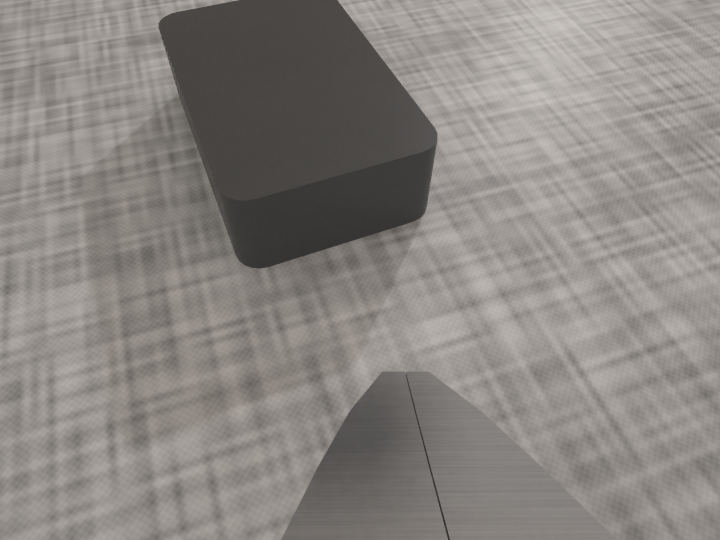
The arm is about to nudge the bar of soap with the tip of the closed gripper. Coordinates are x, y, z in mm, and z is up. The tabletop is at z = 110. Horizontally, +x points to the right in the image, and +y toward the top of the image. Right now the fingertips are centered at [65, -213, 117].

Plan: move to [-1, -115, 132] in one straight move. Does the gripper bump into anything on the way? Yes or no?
Yes
